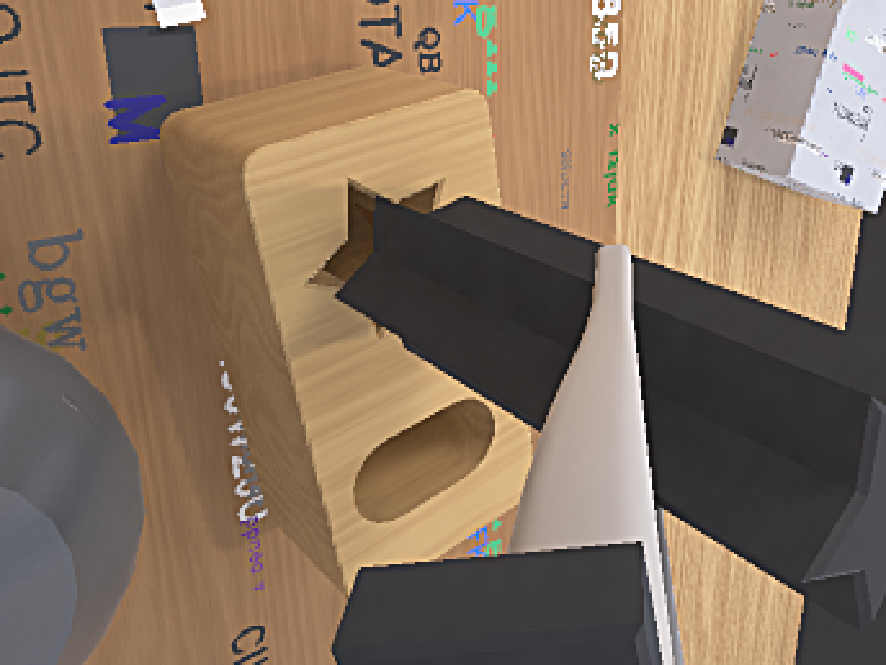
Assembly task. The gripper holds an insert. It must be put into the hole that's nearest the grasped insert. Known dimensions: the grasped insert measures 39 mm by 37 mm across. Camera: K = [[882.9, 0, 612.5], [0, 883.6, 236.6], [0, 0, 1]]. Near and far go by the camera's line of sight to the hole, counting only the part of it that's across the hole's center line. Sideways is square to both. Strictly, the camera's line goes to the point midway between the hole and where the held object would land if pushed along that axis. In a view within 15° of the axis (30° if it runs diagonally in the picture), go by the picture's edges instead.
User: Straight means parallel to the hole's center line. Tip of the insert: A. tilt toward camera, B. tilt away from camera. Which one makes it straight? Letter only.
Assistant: A
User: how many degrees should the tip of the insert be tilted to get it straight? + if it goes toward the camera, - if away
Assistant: +2°
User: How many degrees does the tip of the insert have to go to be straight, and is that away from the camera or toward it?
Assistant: 2°, toward the camera
